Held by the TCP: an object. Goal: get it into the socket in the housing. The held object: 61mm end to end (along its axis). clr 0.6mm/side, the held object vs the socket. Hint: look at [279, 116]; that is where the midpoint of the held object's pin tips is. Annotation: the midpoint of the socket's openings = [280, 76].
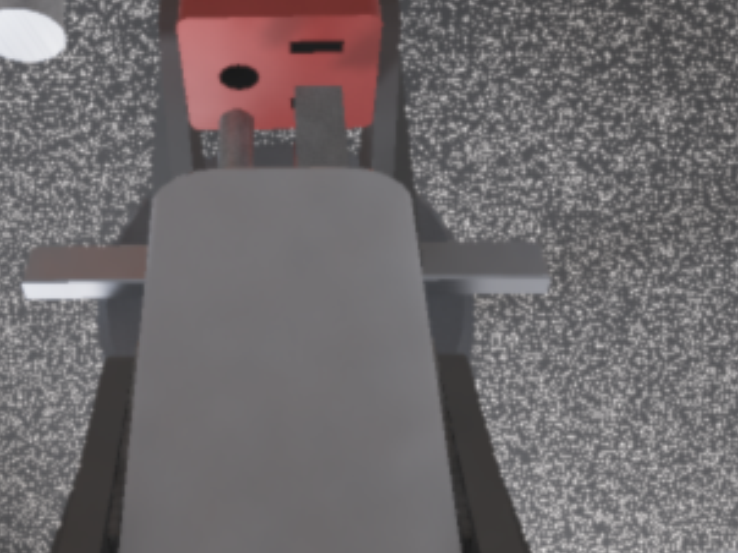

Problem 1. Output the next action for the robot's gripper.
It's lined up and straight, so push it straight in.
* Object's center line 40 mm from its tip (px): [286, 431]
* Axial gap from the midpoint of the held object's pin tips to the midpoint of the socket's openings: 0.0069 m
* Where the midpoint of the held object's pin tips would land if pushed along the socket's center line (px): [278, 76]
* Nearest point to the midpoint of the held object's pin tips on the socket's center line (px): [281, 116]
